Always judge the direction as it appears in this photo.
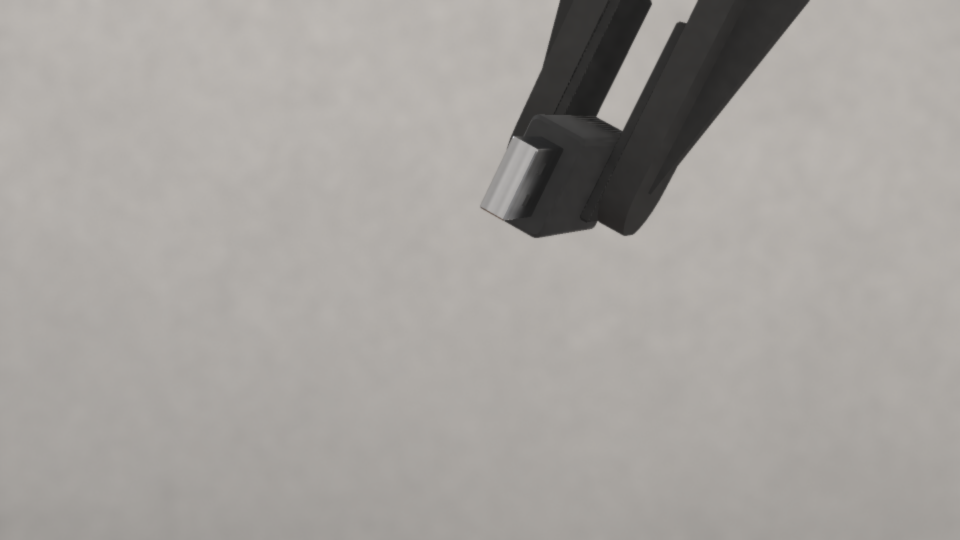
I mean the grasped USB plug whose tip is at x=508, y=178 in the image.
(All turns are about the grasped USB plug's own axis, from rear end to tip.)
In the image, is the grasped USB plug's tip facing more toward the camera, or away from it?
Toward
